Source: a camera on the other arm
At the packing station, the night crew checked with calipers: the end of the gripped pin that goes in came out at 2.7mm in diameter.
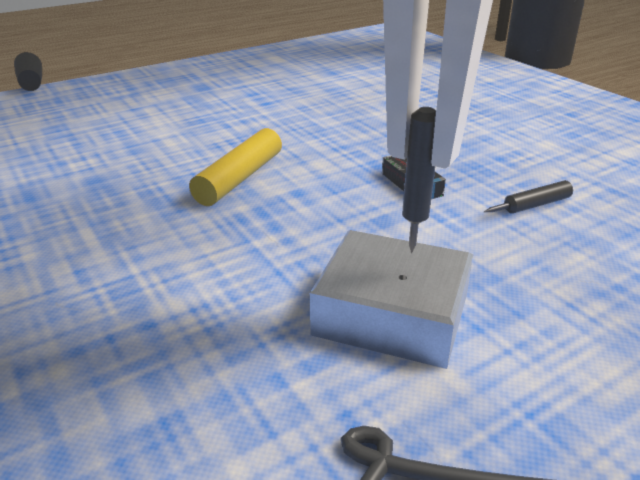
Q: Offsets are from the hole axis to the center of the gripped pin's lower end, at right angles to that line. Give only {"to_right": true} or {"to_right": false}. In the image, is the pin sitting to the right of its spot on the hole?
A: {"to_right": true}
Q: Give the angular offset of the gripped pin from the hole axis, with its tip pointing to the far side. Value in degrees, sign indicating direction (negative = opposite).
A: 1.8
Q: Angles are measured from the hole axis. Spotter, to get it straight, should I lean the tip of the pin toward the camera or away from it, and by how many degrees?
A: Toward the camera, 1.8°
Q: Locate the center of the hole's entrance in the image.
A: (402, 277)
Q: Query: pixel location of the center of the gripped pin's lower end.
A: (411, 253)
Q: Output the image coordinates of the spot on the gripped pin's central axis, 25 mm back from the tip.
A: (418, 190)
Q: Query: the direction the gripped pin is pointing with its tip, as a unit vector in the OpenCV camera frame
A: [0.00, 0.82, 0.58]
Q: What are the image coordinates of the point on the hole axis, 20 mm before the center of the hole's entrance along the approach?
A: (406, 229)
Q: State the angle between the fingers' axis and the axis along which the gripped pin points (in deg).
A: 1.9°
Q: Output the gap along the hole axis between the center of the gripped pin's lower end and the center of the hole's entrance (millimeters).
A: 9 mm
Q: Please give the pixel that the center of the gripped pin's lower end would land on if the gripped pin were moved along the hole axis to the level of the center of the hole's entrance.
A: (409, 275)
